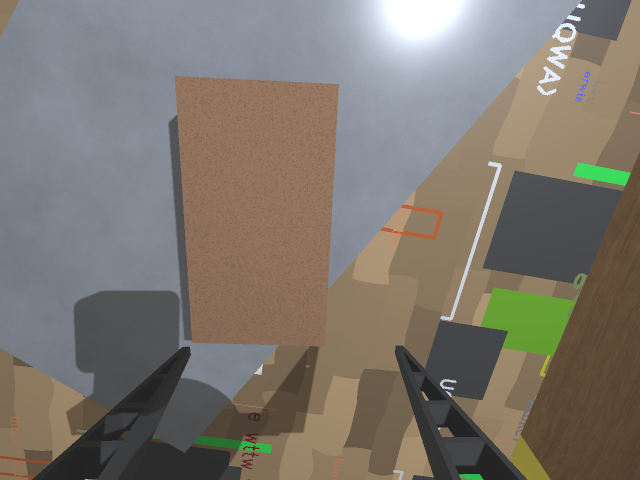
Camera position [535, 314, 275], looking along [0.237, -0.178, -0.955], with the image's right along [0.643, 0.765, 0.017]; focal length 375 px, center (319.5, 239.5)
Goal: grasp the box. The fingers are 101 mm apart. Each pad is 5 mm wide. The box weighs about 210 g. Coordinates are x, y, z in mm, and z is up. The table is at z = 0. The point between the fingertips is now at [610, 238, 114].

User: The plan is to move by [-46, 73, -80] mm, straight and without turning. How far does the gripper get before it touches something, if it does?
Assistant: About 79 mm
